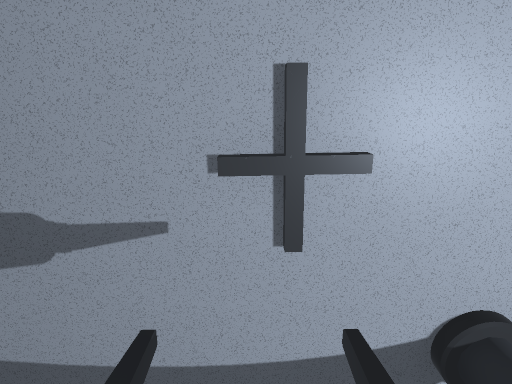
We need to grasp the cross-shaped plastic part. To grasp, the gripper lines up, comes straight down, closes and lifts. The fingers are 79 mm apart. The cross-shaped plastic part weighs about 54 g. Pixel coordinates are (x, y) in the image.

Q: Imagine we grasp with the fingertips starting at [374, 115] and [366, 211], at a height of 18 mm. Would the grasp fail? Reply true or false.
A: true
